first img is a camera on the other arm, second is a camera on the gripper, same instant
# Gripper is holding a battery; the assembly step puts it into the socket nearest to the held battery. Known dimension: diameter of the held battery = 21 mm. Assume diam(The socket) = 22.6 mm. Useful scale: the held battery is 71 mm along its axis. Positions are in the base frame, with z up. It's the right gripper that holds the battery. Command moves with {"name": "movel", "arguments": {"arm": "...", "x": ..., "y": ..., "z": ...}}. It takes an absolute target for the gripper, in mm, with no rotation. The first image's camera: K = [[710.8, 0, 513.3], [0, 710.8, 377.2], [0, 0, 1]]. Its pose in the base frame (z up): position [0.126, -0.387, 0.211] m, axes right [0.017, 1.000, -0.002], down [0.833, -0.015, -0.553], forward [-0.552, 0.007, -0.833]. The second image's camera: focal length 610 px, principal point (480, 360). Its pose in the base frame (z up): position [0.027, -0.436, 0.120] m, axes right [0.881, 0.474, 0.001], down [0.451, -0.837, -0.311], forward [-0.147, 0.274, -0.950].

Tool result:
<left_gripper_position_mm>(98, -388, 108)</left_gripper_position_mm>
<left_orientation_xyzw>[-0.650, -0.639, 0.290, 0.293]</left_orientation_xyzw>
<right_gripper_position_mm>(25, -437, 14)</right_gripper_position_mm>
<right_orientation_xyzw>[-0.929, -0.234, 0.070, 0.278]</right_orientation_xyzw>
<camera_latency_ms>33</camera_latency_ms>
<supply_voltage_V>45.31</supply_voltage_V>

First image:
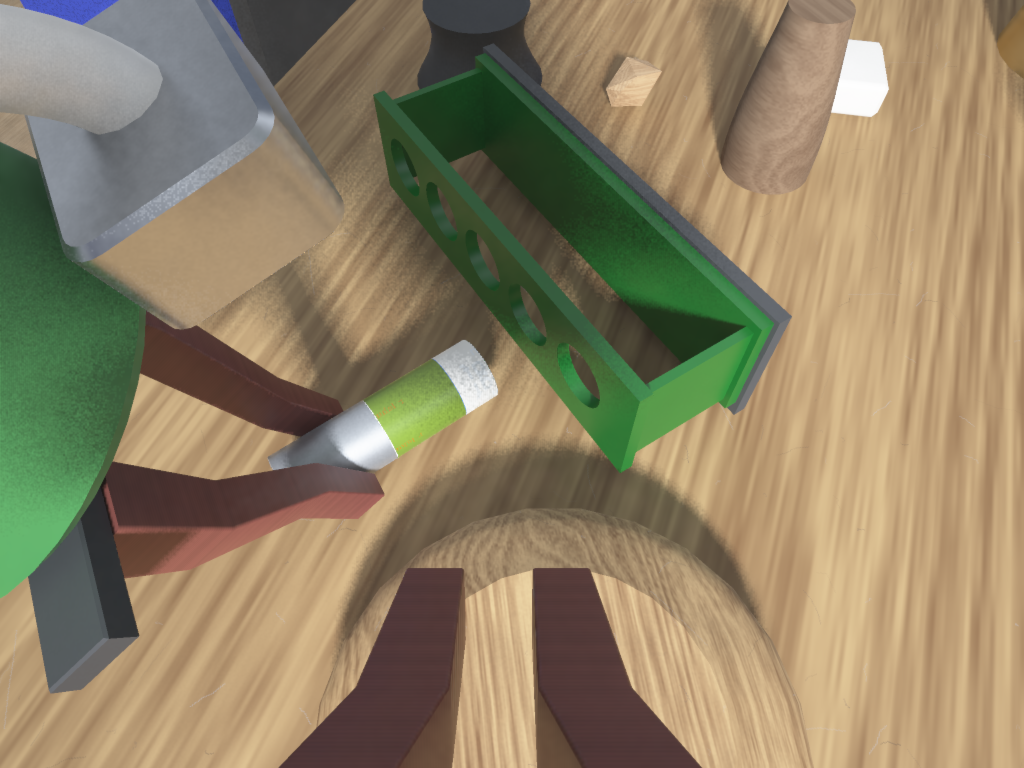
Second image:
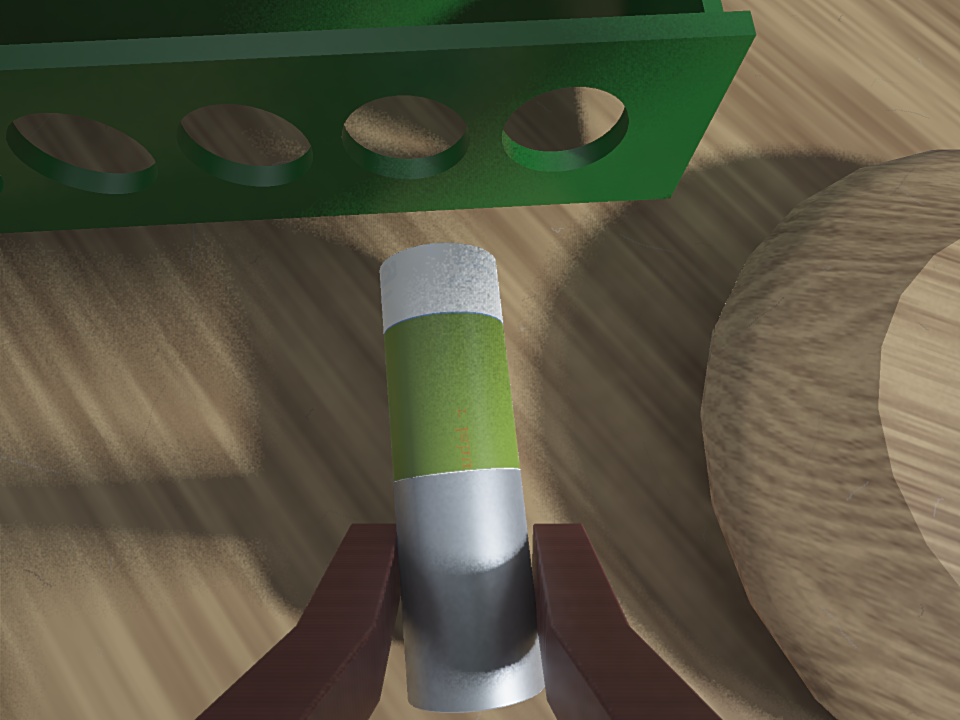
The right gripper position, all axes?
(25, -437, 14)
